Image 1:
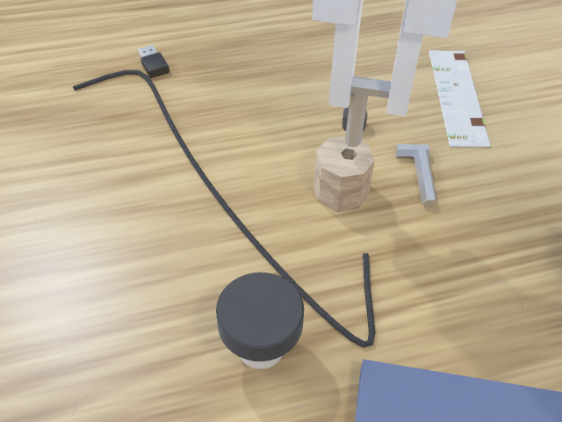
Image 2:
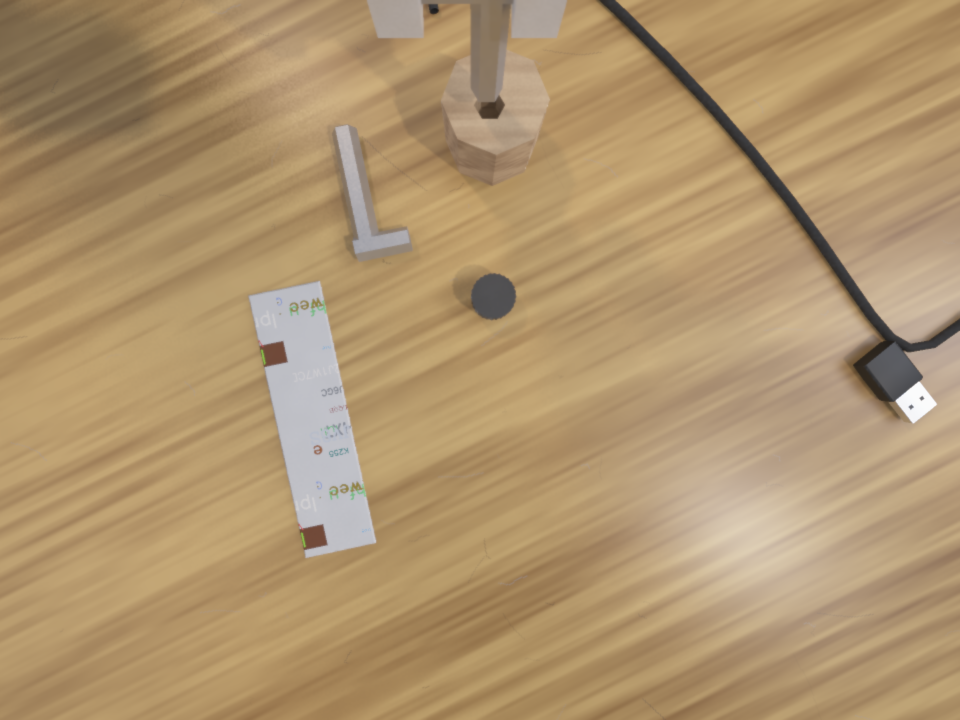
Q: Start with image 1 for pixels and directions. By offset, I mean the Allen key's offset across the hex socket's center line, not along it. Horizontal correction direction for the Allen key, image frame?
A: left
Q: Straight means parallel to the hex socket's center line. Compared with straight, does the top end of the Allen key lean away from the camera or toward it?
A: toward
